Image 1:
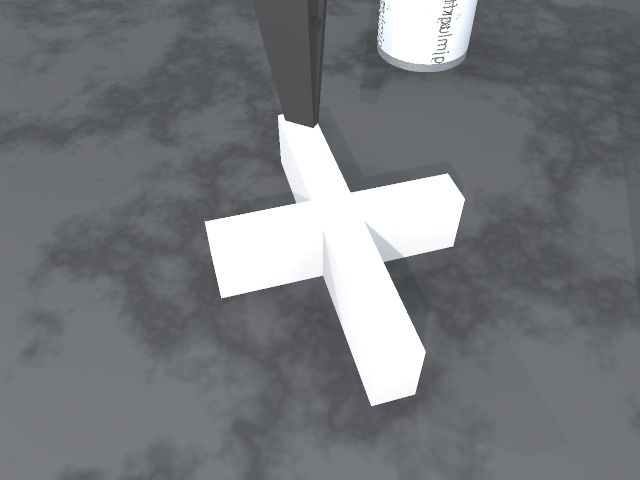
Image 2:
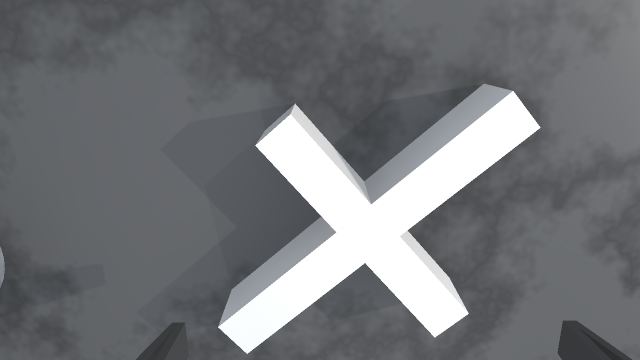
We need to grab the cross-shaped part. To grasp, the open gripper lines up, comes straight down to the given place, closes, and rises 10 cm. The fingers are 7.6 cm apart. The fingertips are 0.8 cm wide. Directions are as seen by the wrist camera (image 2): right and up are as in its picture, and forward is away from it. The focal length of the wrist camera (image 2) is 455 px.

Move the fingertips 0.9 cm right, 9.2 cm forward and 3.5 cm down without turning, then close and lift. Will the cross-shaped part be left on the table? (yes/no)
yes
